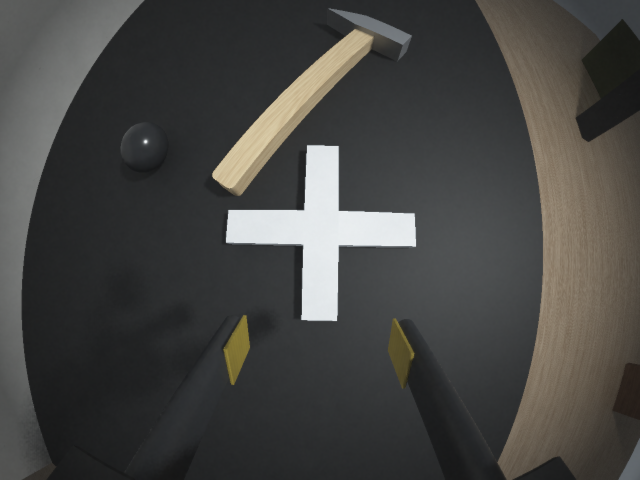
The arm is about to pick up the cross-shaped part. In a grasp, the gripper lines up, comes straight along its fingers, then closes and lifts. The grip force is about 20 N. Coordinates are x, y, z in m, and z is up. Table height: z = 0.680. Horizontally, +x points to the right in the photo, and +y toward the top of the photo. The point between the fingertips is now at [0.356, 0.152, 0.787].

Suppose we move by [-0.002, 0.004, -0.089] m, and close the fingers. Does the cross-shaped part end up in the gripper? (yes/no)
no

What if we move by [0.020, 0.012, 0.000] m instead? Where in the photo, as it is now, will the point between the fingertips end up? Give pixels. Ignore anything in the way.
[362, 309]

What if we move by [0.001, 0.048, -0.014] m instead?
[320, 236]

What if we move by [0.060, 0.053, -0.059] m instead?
[403, 239]

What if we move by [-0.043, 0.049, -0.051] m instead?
[255, 244]

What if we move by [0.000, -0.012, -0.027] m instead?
[319, 345]

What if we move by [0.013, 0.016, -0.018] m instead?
[345, 297]

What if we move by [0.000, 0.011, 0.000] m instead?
[319, 312]

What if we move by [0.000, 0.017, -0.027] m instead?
[319, 294]
